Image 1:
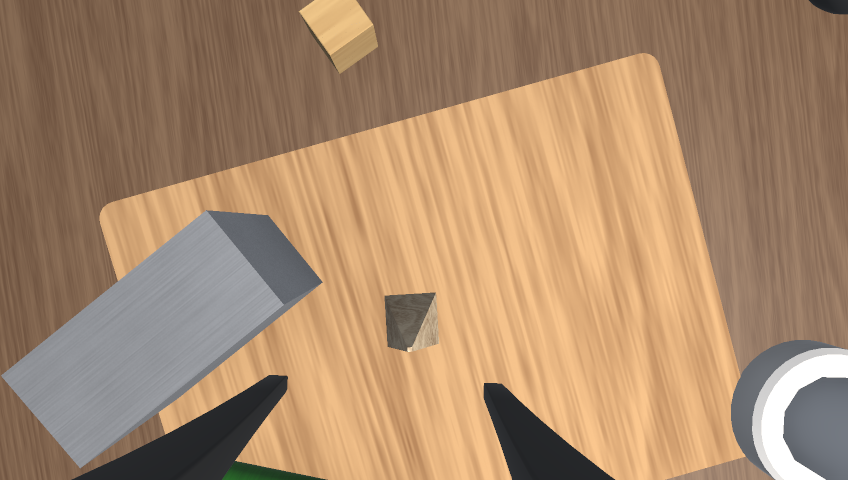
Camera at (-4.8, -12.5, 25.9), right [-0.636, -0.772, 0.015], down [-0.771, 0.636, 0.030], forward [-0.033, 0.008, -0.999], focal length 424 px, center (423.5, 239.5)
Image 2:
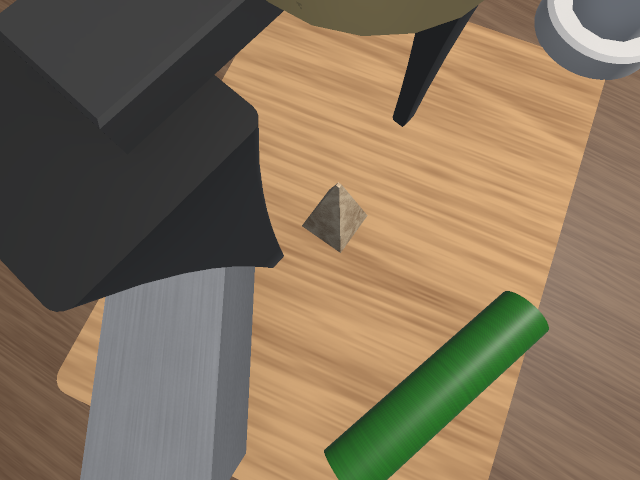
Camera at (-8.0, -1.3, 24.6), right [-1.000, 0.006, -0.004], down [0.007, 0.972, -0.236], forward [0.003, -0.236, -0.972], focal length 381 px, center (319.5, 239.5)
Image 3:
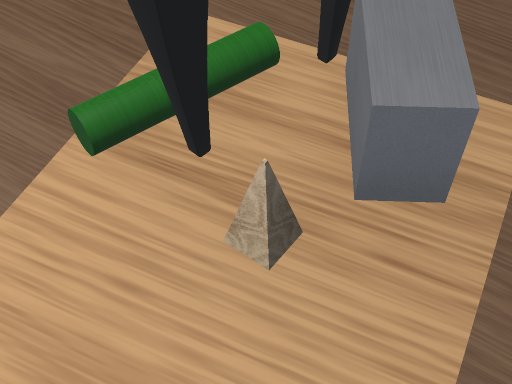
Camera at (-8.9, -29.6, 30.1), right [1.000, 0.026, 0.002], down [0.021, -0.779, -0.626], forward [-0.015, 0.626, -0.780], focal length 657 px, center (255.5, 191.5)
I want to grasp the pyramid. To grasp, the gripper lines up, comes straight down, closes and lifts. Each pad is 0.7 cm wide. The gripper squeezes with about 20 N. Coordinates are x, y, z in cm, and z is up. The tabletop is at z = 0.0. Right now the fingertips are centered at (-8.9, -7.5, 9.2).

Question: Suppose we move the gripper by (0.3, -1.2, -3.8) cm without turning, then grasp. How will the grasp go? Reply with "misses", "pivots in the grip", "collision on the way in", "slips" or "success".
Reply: success

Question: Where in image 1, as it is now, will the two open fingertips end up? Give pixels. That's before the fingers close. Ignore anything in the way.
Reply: (325, 334) and (485, 340)

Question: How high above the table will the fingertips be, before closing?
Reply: 5.4 cm
